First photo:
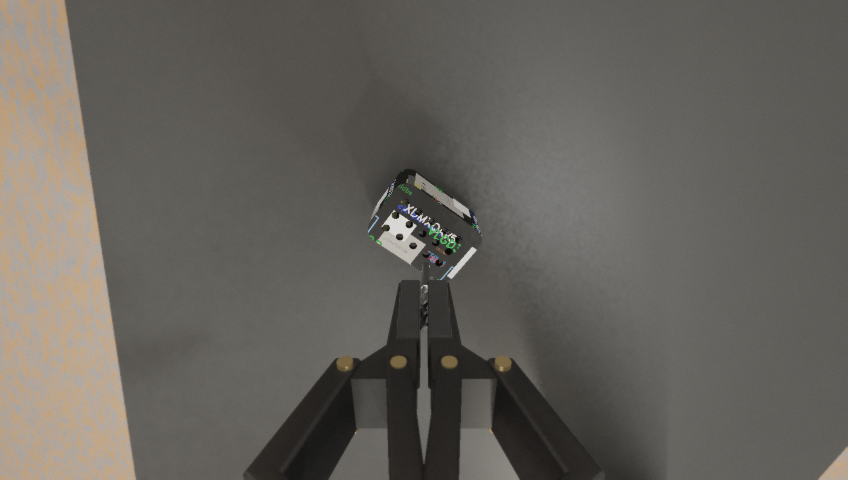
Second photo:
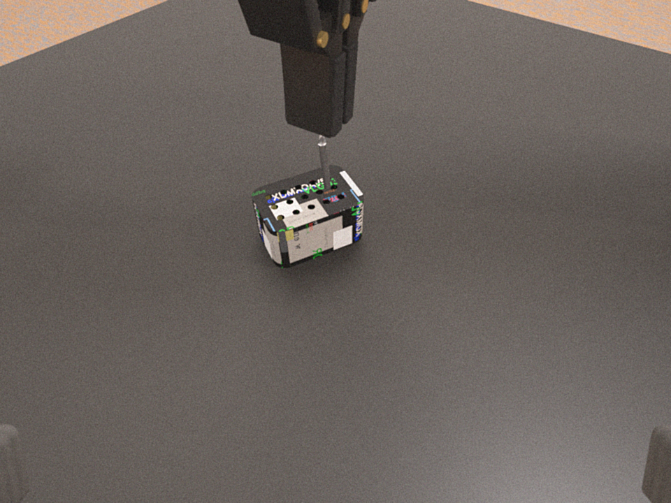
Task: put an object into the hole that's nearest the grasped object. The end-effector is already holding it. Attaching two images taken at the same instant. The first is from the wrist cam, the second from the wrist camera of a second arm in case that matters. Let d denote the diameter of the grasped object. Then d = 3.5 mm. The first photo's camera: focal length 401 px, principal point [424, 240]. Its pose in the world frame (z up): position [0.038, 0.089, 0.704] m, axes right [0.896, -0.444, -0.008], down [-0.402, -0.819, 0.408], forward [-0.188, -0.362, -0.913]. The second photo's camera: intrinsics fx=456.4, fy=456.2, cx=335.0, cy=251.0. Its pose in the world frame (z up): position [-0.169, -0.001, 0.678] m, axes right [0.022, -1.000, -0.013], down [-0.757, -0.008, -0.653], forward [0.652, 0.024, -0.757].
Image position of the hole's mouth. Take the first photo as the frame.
[426, 254]
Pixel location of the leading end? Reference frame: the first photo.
[426, 265]
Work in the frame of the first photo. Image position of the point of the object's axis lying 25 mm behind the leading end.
[425, 288]
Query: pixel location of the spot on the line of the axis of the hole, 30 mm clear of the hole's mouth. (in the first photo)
[425, 284]
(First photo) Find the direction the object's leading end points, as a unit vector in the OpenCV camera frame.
[0.02, -0.34, 0.94]
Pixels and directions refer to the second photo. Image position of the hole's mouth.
[326, 201]
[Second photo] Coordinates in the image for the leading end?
[327, 187]
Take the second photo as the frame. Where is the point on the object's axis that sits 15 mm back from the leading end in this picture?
[324, 162]
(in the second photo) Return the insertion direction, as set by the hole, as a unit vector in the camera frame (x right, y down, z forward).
[0.01, 0.65, 0.76]
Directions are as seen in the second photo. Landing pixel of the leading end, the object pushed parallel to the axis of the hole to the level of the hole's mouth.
[327, 202]
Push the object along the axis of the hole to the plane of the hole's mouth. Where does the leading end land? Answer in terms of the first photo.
[426, 256]
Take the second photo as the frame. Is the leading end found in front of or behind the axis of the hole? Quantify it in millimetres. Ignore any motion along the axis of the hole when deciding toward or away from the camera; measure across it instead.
0 mm
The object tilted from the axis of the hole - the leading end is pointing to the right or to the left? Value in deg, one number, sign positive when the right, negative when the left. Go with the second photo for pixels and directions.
4
